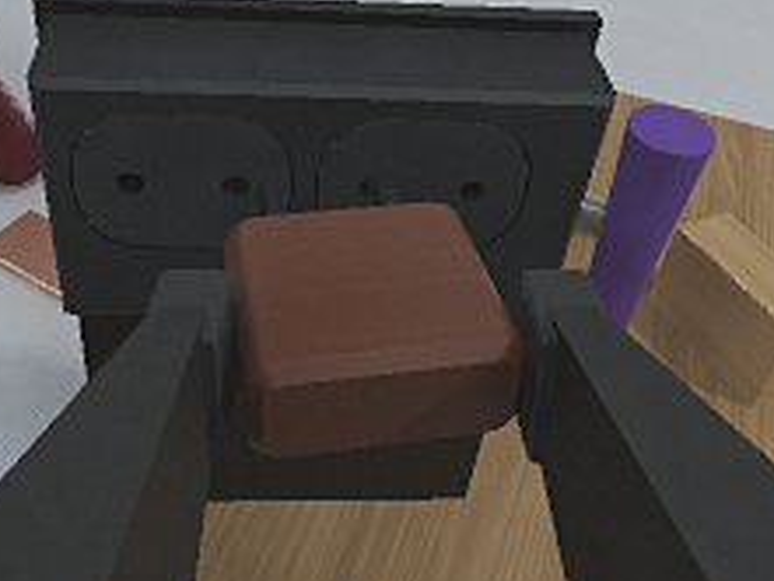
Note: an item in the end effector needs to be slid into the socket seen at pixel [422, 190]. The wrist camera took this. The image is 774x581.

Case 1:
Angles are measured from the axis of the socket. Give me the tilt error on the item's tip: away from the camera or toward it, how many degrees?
Away from the camera, 7°

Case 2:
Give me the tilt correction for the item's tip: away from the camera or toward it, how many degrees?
Toward the camera, 7°

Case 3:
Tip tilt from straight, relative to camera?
7° away from the camera.

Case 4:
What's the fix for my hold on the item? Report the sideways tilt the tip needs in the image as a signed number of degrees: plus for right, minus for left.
8°

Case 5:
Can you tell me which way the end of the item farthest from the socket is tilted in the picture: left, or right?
Right

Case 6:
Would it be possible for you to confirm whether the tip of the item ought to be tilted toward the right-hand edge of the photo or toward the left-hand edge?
It ought to be tilted toward the right-hand edge.

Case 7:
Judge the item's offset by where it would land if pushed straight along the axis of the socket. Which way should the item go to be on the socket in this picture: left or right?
right

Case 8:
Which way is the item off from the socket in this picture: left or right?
left

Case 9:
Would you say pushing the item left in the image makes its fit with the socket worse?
Yes

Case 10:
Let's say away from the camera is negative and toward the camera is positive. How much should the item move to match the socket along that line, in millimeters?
-11.3 mm

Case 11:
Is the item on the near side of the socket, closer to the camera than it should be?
Yes
